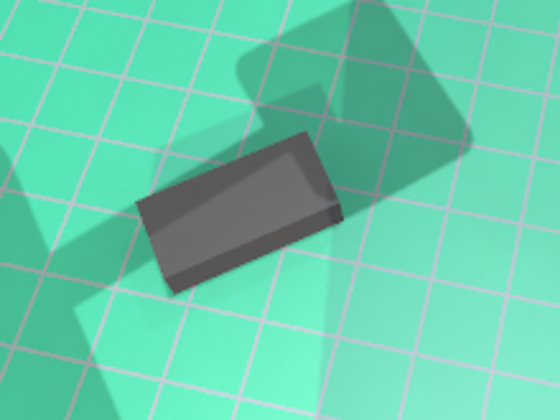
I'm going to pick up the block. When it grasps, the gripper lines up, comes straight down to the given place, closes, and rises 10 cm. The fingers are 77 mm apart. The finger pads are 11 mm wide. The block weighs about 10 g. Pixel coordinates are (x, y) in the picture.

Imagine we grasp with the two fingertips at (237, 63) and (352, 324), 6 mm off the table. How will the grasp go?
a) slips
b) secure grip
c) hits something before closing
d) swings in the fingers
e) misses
b
